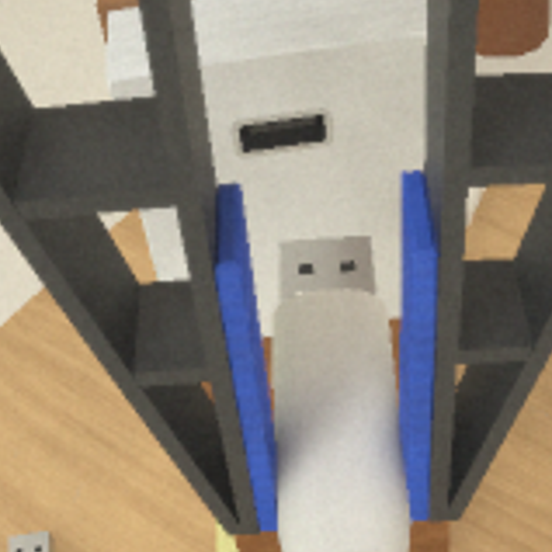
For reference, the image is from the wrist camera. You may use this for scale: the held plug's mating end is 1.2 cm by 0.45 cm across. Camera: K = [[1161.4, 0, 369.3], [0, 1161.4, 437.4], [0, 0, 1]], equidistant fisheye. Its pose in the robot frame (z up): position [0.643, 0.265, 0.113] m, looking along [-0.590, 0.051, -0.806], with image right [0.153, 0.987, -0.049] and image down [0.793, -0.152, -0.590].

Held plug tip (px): [325, 249]
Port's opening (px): [282, 133]
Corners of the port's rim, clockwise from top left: [237, 126], [324, 113], [326, 140], [242, 153]
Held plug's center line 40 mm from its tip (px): [342, 506]
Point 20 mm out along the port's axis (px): [297, 224]
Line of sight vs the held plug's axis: 44.4°
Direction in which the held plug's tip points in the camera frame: [-0.07, -0.80, 0.59]
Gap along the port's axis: 25 mm
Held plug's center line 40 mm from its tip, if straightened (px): [372, 502]
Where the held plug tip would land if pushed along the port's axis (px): [303, 131]
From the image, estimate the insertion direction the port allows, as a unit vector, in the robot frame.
[-1.00, 0.00, 0.00]
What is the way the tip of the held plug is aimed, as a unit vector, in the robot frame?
[-1.00, 0.08, 0.00]
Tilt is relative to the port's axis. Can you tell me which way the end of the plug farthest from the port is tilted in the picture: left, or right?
Left
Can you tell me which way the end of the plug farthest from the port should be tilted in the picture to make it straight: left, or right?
Right
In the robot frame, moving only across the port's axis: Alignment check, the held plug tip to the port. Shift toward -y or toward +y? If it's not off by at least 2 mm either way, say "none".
-y
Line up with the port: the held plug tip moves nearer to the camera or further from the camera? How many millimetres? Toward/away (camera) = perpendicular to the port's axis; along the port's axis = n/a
0 mm
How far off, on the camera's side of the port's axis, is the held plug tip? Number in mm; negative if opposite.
0
